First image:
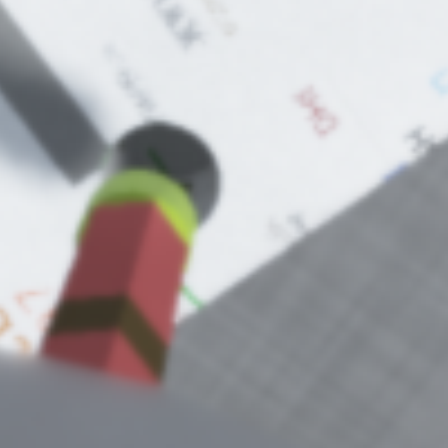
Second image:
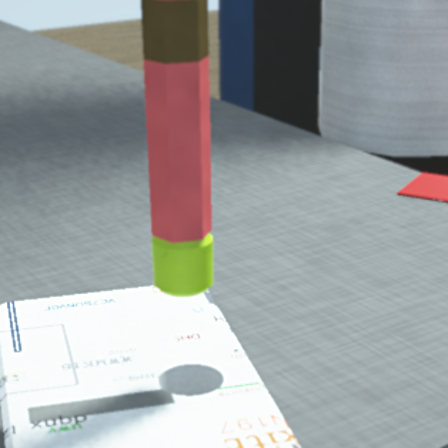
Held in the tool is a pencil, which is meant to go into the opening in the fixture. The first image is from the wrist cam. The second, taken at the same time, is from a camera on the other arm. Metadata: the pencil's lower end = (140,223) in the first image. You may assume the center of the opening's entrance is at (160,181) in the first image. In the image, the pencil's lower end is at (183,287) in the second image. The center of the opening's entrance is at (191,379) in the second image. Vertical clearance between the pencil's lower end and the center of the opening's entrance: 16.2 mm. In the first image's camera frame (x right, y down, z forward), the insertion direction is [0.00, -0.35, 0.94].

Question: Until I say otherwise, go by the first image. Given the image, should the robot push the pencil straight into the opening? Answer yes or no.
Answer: Yes. It's lined up and straight, so slide it straight in.
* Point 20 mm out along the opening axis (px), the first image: (142,241)
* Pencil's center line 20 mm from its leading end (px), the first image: (119,293)
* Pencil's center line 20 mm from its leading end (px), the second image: (179,159)
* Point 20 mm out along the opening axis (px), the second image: (187,263)
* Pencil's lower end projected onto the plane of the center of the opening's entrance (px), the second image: (186,380)
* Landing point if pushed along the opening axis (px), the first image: (154,176)
